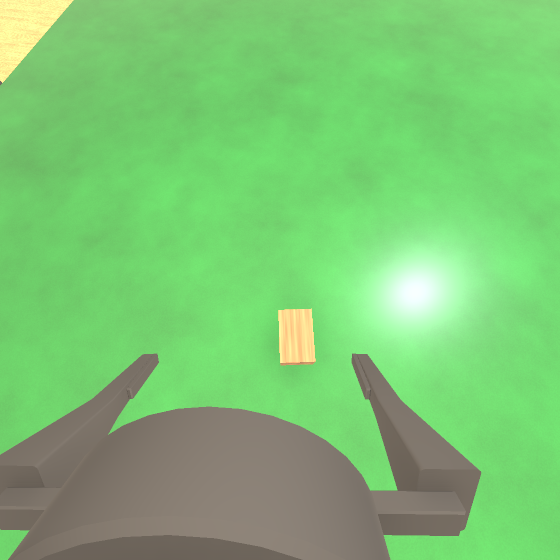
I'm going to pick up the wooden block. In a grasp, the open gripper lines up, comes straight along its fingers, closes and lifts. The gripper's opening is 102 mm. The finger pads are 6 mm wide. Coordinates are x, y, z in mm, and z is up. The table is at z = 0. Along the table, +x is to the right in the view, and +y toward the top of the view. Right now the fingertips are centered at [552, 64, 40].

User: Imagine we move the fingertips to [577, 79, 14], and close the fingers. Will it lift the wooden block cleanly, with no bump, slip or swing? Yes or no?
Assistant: Yes
